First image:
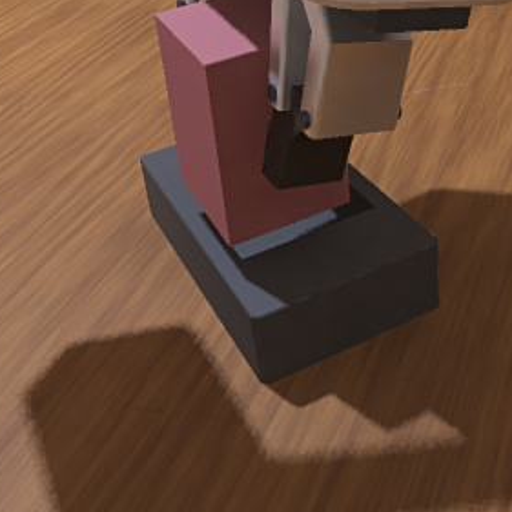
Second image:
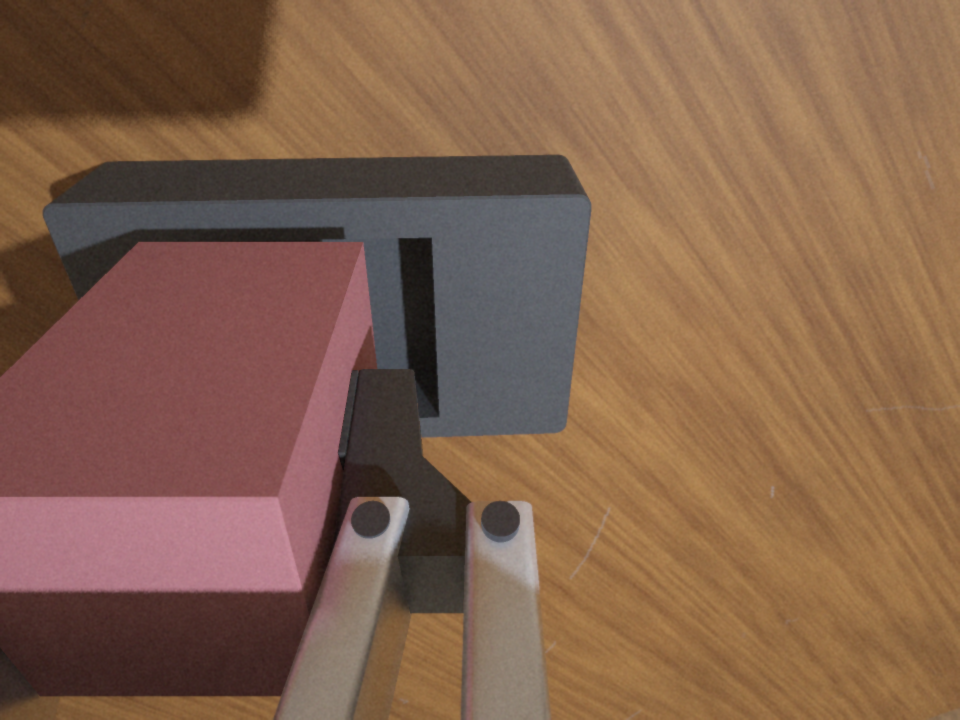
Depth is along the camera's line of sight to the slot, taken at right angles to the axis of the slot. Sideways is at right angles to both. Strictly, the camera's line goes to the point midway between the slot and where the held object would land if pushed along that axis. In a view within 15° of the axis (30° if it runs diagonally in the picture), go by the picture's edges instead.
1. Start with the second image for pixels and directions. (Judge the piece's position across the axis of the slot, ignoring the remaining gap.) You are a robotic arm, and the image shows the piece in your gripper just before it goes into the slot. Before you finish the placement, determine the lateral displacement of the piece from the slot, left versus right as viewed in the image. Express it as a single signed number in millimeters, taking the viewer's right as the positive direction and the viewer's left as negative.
-9.9 mm

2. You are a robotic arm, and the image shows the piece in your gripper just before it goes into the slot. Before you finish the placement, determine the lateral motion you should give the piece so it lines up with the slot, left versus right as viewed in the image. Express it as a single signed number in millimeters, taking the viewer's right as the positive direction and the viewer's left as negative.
+9.9 mm

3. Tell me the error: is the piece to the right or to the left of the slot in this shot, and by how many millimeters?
To the left, 9.9 millimeters

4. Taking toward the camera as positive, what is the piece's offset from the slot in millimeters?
3.8 mm

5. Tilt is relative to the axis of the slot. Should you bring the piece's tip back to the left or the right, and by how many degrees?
The left, 3°

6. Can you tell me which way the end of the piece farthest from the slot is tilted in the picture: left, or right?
Left

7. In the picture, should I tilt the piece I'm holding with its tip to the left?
Yes
